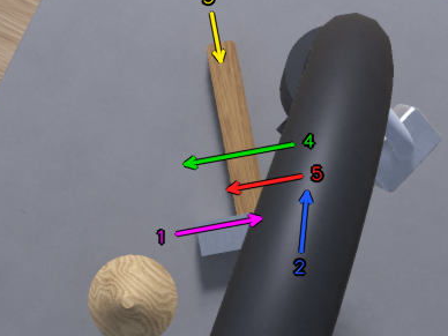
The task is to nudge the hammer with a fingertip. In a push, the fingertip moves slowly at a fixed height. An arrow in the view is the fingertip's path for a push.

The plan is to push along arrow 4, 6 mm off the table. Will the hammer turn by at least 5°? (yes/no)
yes
